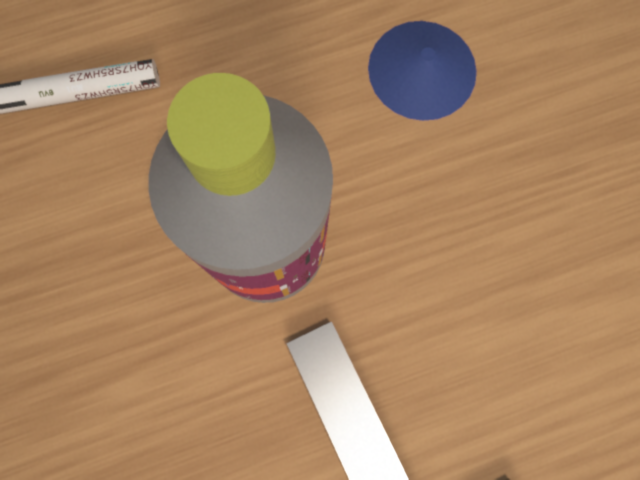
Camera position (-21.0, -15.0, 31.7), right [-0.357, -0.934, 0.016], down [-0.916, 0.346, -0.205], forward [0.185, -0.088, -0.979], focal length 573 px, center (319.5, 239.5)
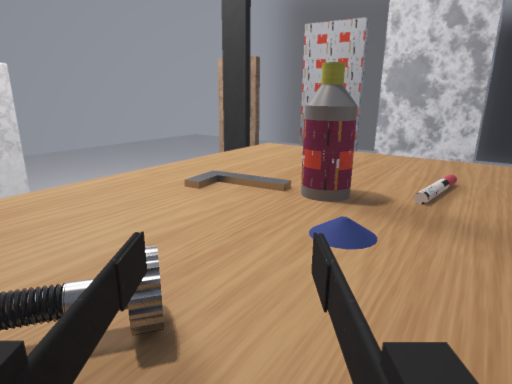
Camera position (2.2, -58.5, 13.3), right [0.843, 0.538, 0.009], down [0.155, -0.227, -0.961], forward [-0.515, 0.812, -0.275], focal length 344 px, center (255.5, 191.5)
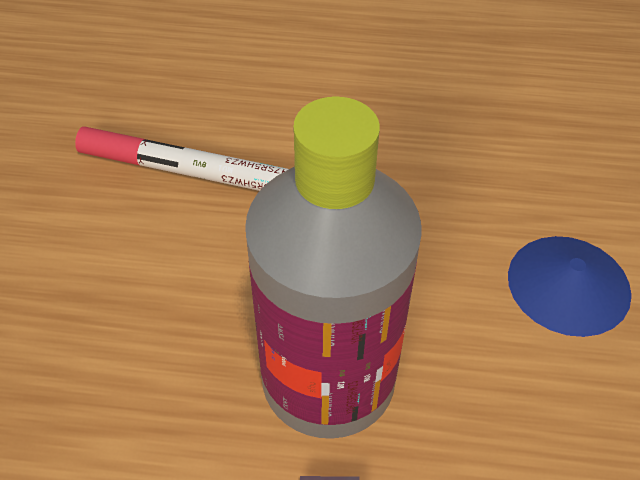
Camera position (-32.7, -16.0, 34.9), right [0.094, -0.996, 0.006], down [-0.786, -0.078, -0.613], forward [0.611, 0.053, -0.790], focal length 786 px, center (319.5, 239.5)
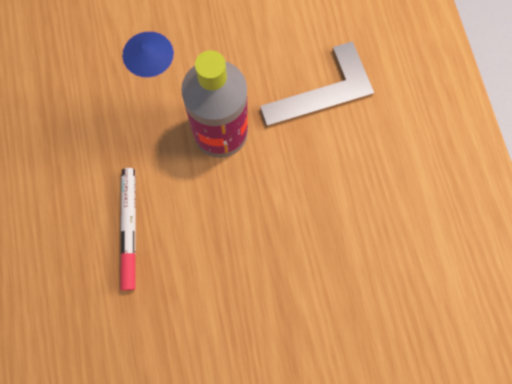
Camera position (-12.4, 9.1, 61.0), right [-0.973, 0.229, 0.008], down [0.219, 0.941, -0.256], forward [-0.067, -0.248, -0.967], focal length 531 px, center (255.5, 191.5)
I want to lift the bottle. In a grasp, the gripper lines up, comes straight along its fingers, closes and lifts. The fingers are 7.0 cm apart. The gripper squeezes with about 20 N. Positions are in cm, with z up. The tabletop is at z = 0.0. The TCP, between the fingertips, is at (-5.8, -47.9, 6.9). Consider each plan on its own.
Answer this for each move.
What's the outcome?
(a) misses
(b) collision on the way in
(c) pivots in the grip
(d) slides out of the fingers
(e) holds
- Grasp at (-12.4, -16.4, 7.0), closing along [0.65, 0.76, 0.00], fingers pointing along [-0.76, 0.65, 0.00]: d
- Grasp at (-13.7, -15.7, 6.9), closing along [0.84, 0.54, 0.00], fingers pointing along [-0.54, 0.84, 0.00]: e
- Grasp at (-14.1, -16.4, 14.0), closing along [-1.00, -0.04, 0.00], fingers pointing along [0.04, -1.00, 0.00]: e
